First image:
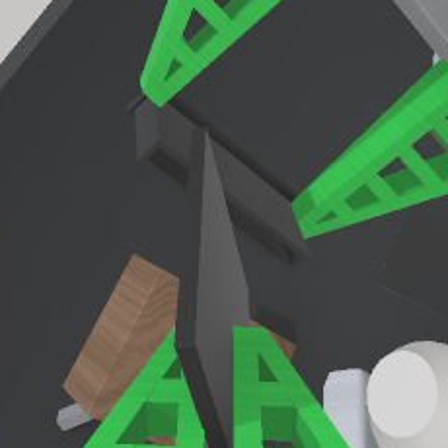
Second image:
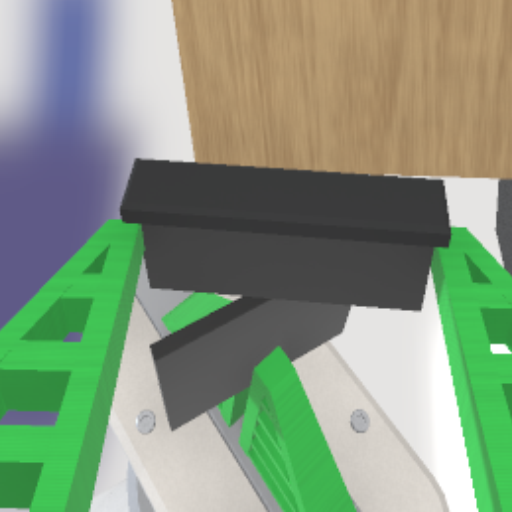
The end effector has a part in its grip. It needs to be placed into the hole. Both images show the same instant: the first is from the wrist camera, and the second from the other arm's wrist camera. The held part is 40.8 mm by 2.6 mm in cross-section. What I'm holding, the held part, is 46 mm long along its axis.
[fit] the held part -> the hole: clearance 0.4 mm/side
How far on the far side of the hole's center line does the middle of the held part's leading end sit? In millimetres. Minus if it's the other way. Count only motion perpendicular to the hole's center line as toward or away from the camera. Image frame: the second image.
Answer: 0
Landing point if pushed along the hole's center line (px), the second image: [266, 280]
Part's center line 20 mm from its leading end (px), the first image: [221, 296]
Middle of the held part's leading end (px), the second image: [266, 292]
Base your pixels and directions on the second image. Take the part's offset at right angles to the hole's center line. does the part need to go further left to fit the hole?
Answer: no
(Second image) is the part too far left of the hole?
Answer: yes
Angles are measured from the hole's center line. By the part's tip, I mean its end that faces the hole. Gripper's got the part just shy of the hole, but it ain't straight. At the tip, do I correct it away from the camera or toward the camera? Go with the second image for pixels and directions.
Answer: Away
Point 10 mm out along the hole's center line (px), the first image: [238, 245]
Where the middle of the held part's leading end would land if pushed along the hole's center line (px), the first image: [219, 203]
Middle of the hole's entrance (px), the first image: [229, 211]
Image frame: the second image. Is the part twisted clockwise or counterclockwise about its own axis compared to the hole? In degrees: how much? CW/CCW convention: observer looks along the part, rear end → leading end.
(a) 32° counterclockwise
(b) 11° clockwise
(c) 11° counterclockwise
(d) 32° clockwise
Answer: d
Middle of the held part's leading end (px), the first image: [222, 214]
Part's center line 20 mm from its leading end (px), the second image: [262, 332]
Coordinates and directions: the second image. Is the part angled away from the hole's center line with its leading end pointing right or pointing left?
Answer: Right
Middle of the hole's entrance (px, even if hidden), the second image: [284, 281]
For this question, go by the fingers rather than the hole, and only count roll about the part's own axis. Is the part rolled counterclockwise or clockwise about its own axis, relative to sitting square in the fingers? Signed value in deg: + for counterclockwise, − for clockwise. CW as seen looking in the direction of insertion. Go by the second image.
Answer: 12
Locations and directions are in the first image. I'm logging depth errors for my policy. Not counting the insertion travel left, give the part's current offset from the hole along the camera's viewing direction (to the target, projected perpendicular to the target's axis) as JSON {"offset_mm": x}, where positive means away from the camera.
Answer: {"offset_mm": -3}
